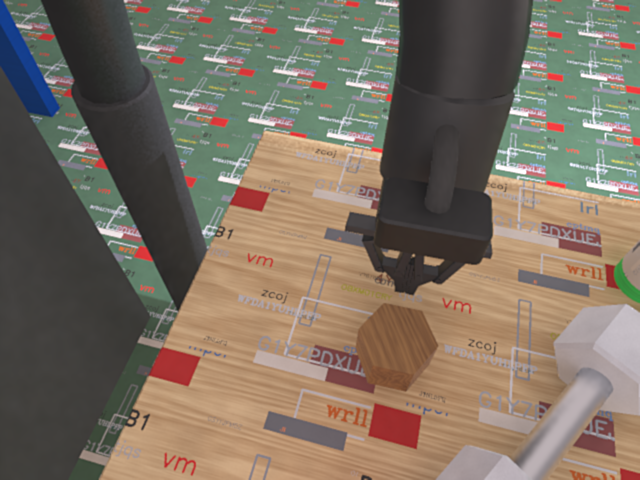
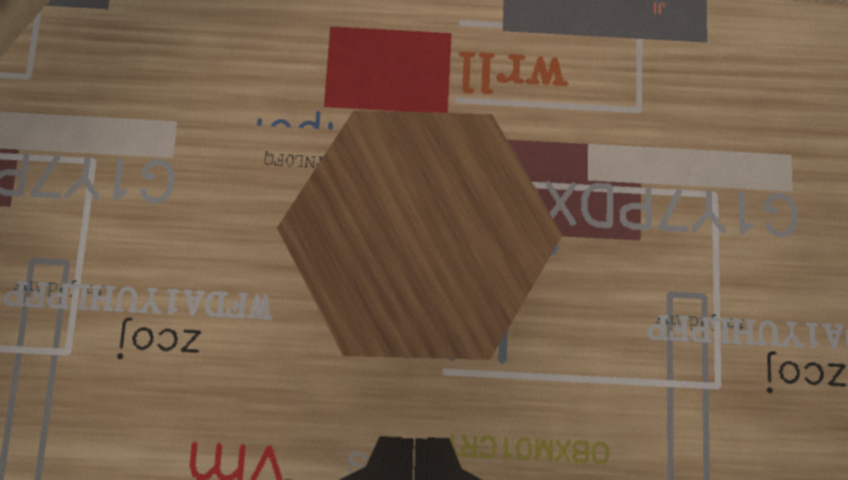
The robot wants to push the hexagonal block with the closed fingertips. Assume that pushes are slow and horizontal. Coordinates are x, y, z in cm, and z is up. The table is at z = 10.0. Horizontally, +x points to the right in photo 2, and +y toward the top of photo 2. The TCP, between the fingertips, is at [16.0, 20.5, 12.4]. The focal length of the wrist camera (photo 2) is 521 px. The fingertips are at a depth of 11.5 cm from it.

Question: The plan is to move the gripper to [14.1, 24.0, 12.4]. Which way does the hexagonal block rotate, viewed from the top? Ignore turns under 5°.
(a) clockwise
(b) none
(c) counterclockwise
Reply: a

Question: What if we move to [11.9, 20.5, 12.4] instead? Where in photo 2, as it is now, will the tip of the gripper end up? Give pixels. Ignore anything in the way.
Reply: [226, 462]
